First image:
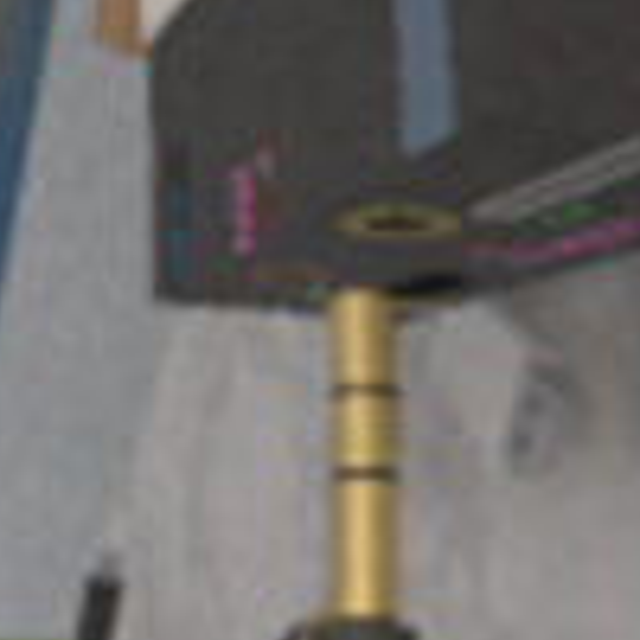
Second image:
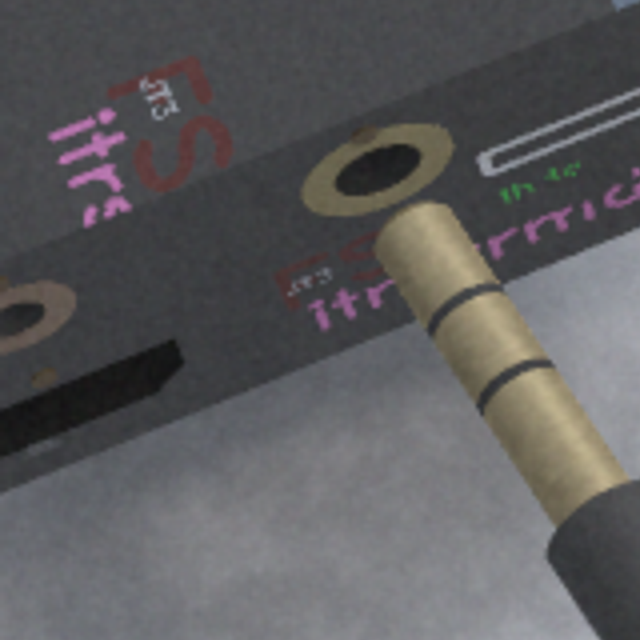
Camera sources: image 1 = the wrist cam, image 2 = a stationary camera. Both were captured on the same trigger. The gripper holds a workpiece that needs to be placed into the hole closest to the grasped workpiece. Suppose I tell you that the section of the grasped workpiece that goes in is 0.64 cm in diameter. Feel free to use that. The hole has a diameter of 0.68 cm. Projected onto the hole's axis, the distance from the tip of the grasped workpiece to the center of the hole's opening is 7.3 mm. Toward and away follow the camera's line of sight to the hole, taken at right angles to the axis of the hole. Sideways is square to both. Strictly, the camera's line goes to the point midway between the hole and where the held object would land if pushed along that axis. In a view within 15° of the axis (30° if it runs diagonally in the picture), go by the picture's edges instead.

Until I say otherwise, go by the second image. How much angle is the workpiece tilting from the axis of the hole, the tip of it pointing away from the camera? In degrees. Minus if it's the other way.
1.8

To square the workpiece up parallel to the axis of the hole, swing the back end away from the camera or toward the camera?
away

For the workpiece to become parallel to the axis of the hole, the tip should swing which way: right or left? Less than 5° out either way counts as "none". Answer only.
right

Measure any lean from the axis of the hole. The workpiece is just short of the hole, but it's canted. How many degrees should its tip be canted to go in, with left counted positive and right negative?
-8.9°

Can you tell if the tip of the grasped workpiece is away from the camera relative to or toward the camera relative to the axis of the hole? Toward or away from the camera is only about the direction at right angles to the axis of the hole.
toward

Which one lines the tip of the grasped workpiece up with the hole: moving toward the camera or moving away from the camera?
away

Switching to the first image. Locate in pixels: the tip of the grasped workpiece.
(360, 296)

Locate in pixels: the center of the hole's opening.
(398, 223)

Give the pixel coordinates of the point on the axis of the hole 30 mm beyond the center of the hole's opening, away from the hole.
(396, 550)

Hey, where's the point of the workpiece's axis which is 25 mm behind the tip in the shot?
(365, 571)

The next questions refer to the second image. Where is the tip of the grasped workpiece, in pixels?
(406, 223)

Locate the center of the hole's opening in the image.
(377, 170)

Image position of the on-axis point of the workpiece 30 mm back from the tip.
(606, 524)

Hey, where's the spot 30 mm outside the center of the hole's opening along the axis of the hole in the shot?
(519, 500)

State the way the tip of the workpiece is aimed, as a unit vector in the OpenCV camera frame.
[-0.58, -0.70, 0.41]

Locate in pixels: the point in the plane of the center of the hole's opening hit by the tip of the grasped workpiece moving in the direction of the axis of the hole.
(372, 143)

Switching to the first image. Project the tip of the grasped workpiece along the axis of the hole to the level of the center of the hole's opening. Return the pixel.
(359, 217)
